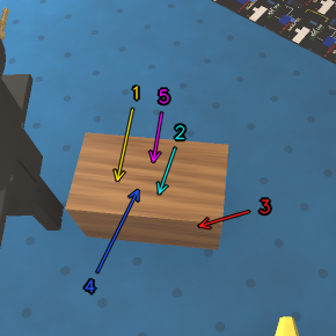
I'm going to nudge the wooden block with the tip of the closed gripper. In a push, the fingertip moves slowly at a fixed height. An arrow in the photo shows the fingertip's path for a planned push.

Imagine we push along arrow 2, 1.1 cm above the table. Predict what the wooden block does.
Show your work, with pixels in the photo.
The push goes from [175, 148] to [159, 193].
In the photo, it goes mostly down.
The center of mass is at [153, 193]. Projected to the push's height, it's at [155, 202].
The push's line passes through the center of mass.
Pushing down, through the center of mass, slides it with almost no turn.
Answer: It slides along with almost no turn.
